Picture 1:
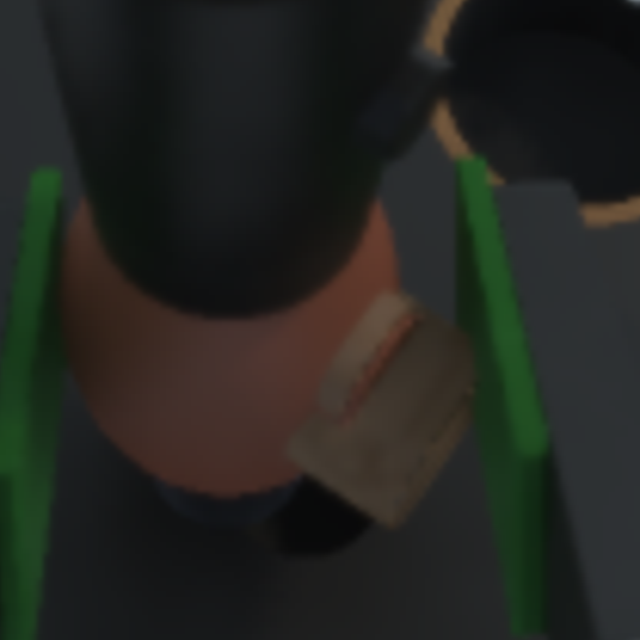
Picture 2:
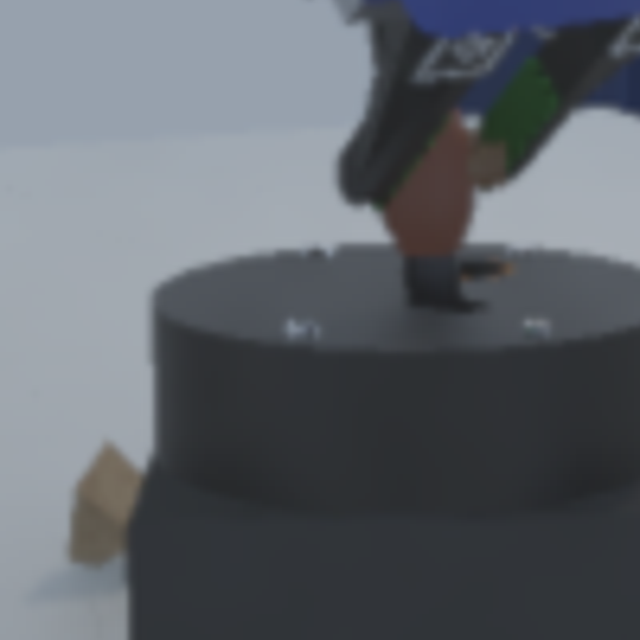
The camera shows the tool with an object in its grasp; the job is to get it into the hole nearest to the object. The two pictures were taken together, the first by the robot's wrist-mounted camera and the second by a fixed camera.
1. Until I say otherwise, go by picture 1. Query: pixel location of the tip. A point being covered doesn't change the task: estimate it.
[227, 452]

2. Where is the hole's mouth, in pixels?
[305, 474]

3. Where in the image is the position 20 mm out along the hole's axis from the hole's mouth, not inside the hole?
[318, 388]

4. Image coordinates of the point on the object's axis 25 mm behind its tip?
[229, 283]

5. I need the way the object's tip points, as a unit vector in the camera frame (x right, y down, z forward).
[-0.03, 0.58, 0.81]

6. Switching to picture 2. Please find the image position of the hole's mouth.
[461, 306]

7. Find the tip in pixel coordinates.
[434, 304]

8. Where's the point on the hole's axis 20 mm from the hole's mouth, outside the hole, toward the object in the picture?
[461, 193]

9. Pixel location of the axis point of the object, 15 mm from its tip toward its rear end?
[428, 219]

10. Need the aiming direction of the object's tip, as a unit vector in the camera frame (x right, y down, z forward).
[0.07, 0.99, 0.09]

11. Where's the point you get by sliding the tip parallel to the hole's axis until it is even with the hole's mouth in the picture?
[434, 308]

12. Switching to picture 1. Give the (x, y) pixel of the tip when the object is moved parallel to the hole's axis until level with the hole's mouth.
[227, 454]

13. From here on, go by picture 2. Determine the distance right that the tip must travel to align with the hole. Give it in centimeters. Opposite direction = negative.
0.46

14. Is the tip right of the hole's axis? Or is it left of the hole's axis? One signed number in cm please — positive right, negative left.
-0.46

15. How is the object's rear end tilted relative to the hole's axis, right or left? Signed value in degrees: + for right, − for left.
-4

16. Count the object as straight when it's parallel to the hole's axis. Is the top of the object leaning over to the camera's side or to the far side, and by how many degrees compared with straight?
To the far side, 5 degrees.

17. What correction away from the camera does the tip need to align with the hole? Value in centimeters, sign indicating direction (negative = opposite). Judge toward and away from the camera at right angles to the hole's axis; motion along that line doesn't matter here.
0.19

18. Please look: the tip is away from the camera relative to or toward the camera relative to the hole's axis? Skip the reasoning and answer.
toward
